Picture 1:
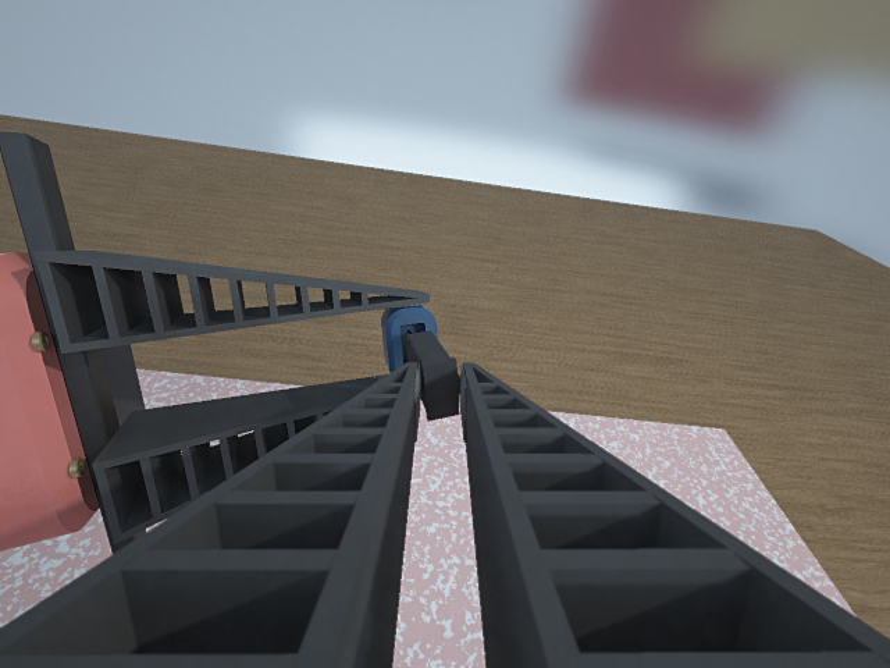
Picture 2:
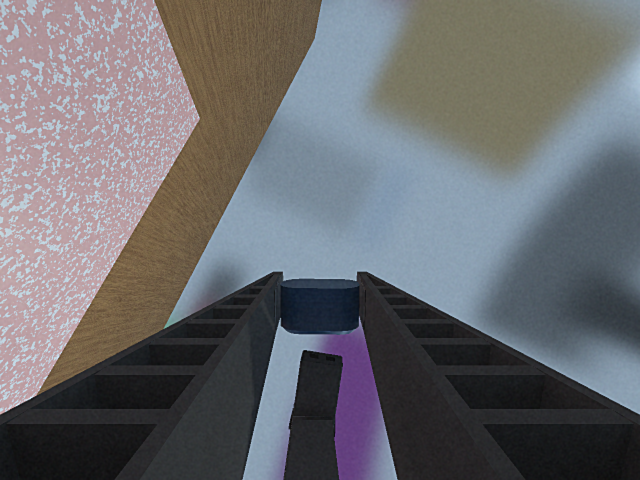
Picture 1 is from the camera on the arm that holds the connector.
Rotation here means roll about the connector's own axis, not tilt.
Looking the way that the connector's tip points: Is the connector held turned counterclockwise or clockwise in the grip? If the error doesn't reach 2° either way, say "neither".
counterclockwise
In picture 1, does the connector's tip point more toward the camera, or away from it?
away
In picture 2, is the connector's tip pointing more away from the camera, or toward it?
toward
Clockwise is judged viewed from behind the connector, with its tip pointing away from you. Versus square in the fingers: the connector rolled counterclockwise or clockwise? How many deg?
4° counterclockwise
